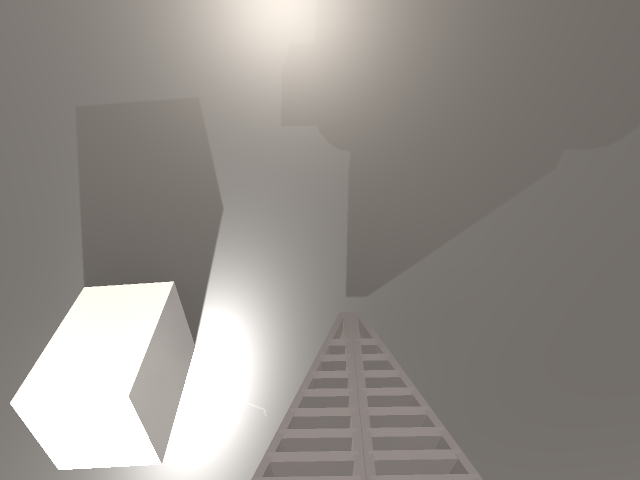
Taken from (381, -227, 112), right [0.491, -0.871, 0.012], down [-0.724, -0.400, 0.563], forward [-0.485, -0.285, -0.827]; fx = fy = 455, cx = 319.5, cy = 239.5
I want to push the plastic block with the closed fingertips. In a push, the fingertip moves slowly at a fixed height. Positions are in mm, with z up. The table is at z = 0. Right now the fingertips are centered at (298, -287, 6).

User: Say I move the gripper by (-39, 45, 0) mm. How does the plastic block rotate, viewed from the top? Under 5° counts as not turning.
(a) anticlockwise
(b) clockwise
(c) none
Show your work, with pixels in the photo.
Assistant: The push goes from (349, 318) to (172, 345).
In the photo, it goes mostly left.
The center of mass is at (120, 369). Projected to the push's height, it's at (136, 331).
The push's line passes below the center of mass.
Pushing left, below the center of mass, turns it clockwise.
Answer: b
